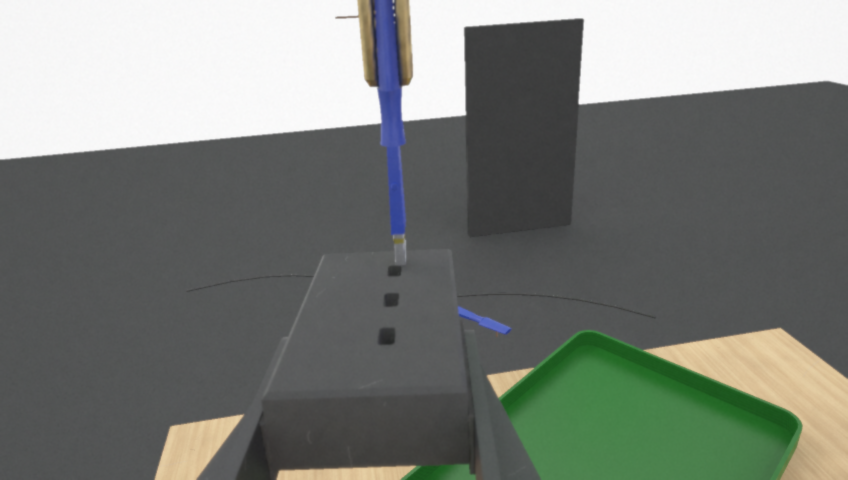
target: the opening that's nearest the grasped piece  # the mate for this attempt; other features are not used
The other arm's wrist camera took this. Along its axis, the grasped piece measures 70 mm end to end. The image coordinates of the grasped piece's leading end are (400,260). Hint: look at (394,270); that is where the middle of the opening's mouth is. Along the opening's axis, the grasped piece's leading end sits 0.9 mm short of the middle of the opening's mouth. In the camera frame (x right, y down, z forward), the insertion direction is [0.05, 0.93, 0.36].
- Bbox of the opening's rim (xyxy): [386, 265, 401, 276]
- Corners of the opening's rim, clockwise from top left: (388,265), (401,265), (400,276), (386,276)
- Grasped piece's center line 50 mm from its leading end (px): (387,52)
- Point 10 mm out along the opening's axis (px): (391,232)
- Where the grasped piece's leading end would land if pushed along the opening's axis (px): (401,264)

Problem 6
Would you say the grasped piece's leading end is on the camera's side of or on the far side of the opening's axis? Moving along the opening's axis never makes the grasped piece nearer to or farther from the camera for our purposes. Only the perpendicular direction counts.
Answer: Far side

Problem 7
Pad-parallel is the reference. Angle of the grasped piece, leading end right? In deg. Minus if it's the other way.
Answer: 0

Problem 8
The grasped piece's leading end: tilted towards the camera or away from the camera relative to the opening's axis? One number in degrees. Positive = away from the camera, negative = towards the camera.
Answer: 0
